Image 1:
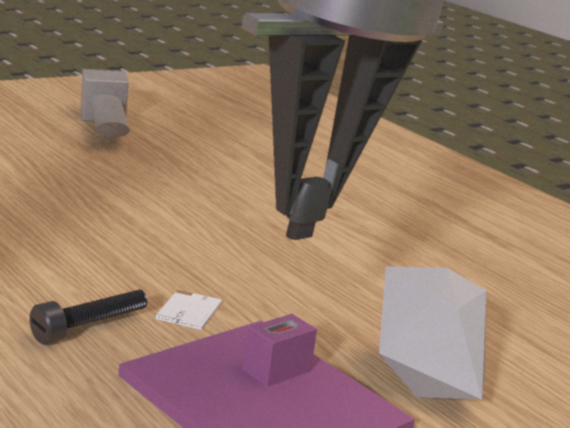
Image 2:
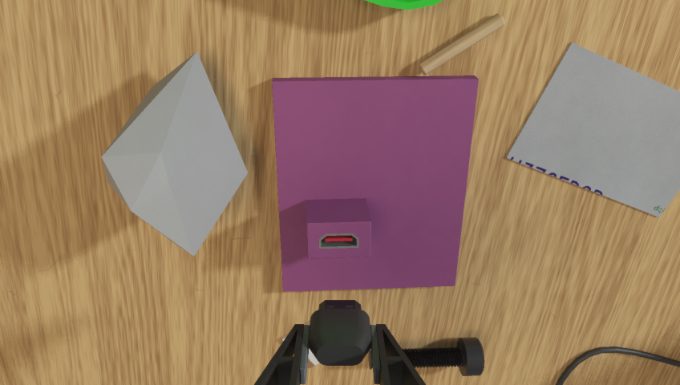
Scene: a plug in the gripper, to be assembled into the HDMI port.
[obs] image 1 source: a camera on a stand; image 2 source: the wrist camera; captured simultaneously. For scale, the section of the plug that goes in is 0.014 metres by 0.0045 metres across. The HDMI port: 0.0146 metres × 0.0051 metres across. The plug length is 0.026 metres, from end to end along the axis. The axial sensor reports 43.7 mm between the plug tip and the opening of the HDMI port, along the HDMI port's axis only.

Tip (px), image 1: [300, 236]
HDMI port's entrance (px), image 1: [282, 327]
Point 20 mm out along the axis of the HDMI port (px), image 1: [288, 286]
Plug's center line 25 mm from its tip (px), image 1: [313, 183]
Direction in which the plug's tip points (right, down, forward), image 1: [-0.21, 0.90, 0.39]
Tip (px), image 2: [339, 305]
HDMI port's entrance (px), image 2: [339, 240]
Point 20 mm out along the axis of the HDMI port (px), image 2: [342, 267]
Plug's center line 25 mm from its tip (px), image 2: [339, 352]
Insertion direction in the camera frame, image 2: [-0.06, -0.43, 0.90]
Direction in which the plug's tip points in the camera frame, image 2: [0.00, -0.36, 0.93]
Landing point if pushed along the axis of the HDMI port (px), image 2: [333, 239]
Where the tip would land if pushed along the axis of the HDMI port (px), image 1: [288, 327]
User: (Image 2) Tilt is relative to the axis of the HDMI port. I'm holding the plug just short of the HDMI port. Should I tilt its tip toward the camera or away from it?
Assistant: Toward the camera.
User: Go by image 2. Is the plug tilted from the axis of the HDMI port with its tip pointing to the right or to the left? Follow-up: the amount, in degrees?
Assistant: Right, 3.0°
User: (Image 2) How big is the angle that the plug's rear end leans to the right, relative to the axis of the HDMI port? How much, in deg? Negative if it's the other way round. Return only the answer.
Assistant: -3.0
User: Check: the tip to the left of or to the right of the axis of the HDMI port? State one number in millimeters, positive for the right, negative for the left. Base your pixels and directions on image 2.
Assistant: -2.1
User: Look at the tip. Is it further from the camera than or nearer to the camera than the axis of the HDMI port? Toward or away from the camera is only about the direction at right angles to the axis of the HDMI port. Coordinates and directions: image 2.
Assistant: Nearer
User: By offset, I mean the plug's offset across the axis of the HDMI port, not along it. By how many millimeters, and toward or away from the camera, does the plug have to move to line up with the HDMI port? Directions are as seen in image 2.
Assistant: 1.1 mm away from the camera.
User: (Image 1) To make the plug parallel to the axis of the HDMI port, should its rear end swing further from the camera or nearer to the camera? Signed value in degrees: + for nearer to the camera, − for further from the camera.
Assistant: -0.7
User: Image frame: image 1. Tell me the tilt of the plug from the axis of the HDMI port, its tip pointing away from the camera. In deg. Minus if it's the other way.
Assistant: +0.7
